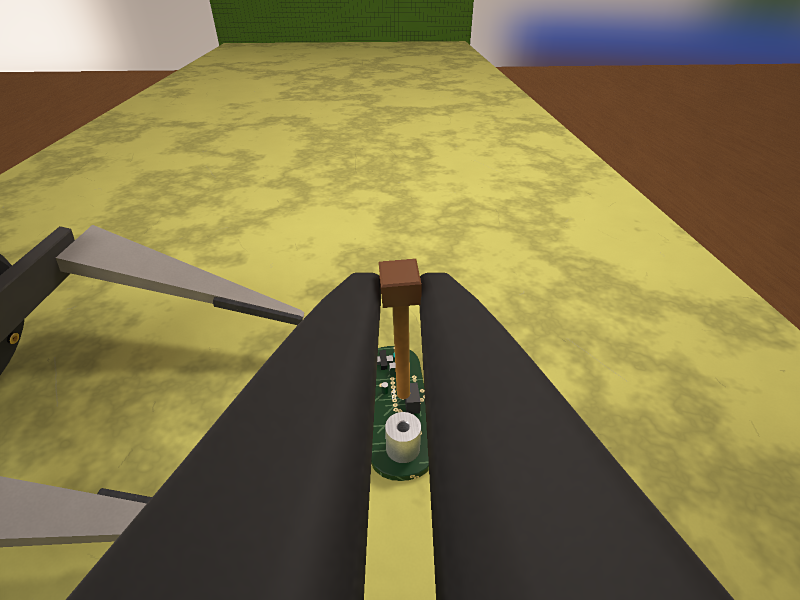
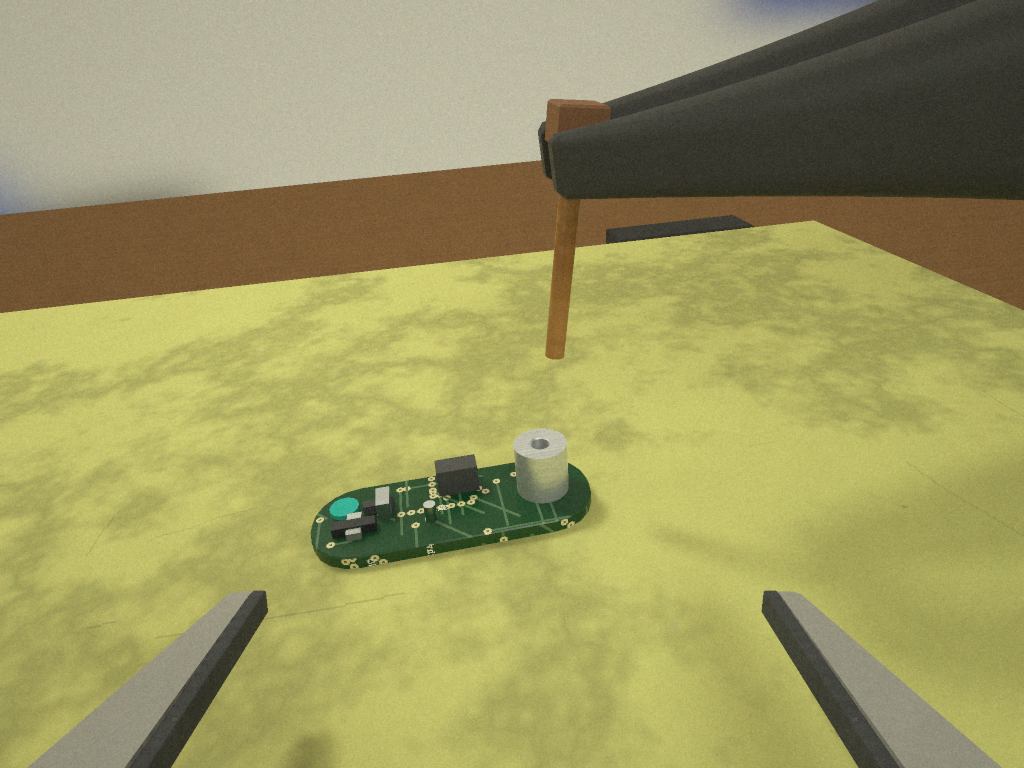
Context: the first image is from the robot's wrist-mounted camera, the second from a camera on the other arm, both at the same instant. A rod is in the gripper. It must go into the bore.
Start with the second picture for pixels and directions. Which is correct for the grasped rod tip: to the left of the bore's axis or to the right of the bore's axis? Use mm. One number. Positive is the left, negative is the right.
-4.7

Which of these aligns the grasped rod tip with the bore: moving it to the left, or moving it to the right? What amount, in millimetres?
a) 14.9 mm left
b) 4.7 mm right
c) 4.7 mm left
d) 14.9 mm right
c

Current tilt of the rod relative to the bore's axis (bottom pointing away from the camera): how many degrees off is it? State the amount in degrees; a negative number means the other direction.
1

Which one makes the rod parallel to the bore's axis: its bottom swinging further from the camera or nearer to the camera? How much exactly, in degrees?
1° nearer

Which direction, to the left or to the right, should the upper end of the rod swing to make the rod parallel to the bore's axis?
Left

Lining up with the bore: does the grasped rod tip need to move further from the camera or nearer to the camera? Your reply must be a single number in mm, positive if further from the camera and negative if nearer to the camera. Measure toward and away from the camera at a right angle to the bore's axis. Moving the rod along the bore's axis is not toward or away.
-0.5
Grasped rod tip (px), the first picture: (403, 393)
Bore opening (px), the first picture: (403, 426)
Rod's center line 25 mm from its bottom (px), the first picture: (401, 345)
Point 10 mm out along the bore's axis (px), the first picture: (403, 409)
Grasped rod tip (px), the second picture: (554, 355)
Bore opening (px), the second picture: (540, 443)
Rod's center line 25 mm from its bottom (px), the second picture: (564, 251)
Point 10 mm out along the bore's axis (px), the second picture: (537, 409)
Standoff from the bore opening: 24.1 mm
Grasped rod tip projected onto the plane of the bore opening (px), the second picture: (558, 441)
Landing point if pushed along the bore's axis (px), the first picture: (403, 437)
